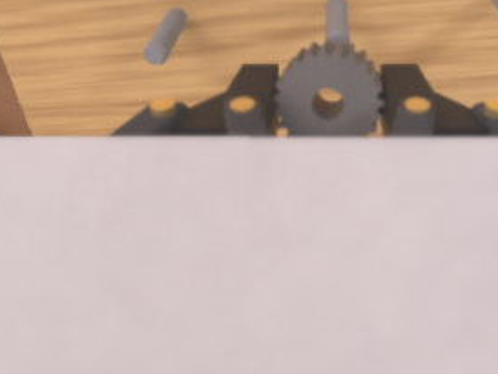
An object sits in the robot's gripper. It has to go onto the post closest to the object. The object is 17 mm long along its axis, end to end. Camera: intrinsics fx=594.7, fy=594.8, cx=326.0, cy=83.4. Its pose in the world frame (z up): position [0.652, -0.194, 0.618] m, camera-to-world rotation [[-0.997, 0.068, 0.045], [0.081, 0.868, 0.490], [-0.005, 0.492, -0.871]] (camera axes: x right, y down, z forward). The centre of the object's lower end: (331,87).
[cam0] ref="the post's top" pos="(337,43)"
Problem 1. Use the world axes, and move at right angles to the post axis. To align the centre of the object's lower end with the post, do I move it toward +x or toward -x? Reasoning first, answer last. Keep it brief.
Move to the right ≈ 1.5 mm, along [-1.00, 0.06, 0.00]
Move away from the viewer ≈ -8.3 mm, along [0.06, 1.00, 0.00]
x: 1.5 × -1.0 + -8.3 × 0.06 = -2.0 mm
Answer: -x

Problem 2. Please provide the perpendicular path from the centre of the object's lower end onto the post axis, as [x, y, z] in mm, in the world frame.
[-2.0, -8.2, 0.0]

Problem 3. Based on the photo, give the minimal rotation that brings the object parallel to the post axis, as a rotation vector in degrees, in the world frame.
[-18, -2, 0]

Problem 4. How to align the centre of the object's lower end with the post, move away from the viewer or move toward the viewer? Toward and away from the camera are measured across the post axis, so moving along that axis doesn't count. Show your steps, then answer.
Leading end at (331,87), post at (337,43)
Gap along the axis ≈ 6.6 mm
Pushed straight on, it lands at (331,74)
Its miss has a component of 30.9 px away from the viewer
Scale that way ≈ 3.72 px/mm
Offset = 30.9 / 3.72 = 8.3 mm
Answer: toward

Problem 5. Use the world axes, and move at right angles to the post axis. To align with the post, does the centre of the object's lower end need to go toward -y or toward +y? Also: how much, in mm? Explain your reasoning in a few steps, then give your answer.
Move to the right ≈ 1.5 mm, along [-1.00, 0.06, 0.00]
Move away from the viewer ≈ -8.3 mm, along [0.06, 1.00, 0.00]
y: 1.5 × 0.06 + -8.3 × 1.0 = -8.2 mm
Answer: -y, 8.2 mm

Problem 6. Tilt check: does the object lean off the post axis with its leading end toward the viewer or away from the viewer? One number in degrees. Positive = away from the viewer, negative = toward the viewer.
+18

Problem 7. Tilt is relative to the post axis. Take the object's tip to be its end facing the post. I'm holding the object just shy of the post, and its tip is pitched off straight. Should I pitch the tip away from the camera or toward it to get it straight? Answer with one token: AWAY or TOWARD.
TOWARD

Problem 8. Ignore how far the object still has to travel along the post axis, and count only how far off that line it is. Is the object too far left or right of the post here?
left

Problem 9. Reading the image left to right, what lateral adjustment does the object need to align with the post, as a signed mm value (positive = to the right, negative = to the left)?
+1.5 mm

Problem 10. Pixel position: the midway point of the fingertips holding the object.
(329,87)

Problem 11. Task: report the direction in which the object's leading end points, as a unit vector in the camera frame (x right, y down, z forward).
[0.06, -0.21, 0.98]

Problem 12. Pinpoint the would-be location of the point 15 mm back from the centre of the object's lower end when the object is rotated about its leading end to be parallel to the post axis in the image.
(332,122)

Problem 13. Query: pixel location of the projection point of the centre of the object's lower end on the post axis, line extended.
(338,55)

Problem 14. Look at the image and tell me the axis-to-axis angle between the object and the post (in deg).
18°
